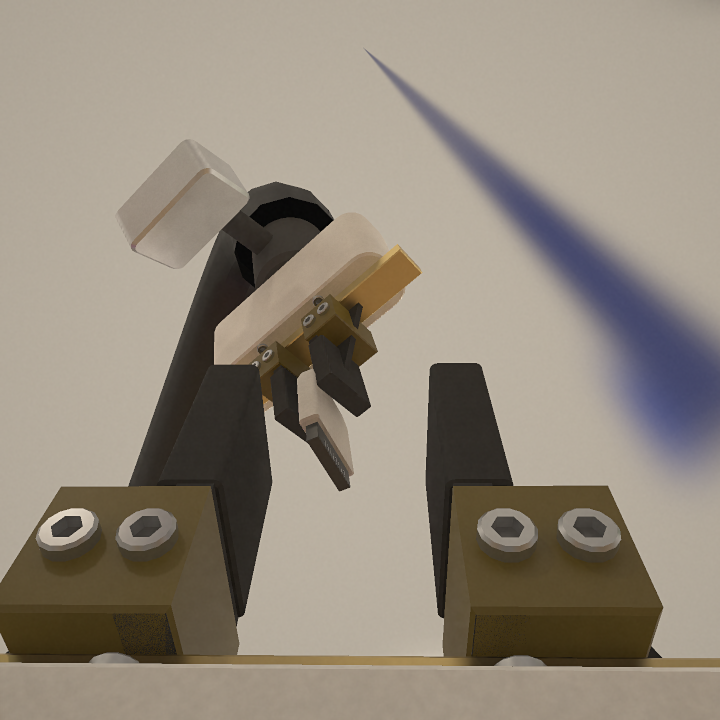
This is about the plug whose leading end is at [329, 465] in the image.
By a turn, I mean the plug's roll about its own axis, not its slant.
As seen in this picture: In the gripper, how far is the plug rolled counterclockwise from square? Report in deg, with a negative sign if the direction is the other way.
-18
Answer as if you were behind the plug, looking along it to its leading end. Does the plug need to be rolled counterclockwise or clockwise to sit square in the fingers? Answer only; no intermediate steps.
Clockwise
